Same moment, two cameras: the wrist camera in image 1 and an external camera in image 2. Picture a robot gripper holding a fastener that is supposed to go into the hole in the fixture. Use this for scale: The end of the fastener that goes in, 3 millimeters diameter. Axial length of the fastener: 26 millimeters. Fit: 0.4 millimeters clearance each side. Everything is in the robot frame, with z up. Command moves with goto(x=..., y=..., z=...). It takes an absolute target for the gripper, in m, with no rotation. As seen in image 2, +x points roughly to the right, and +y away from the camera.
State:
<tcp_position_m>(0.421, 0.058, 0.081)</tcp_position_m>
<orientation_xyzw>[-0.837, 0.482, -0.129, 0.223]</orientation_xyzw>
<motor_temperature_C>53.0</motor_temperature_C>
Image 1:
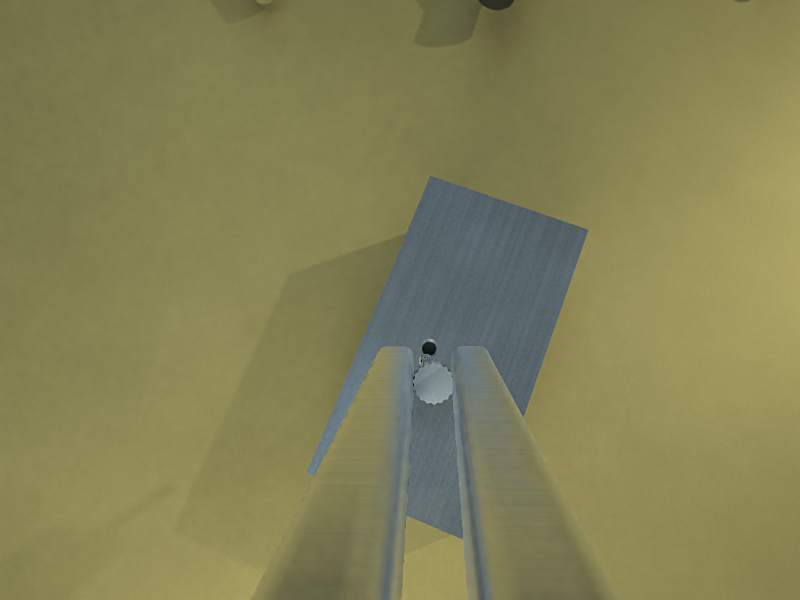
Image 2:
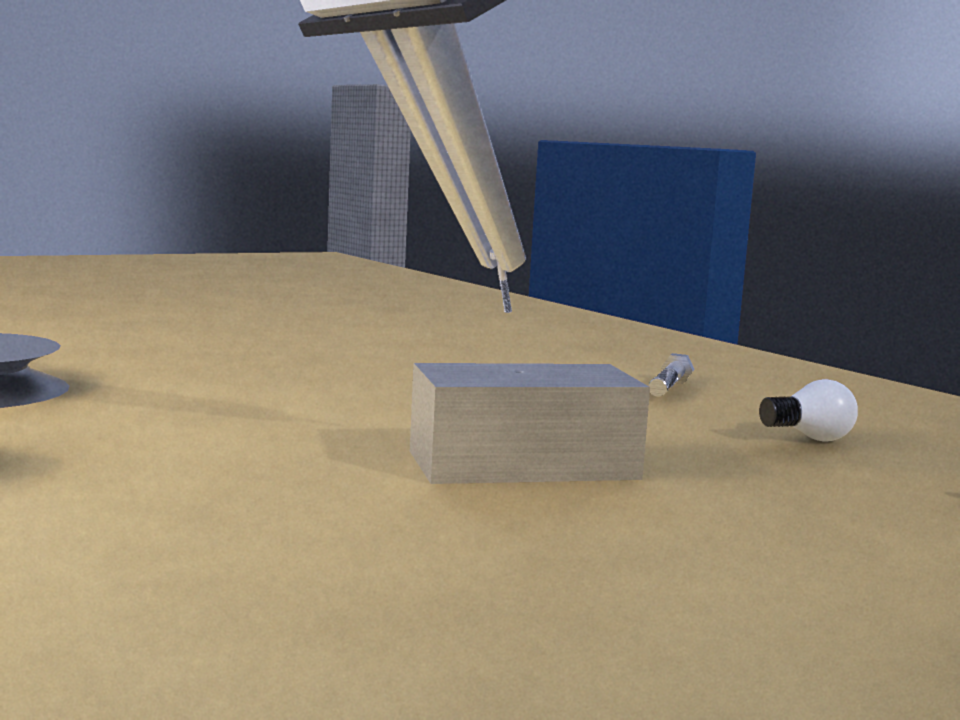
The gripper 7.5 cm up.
goto(x=0.421, y=0.058, z=0.156)
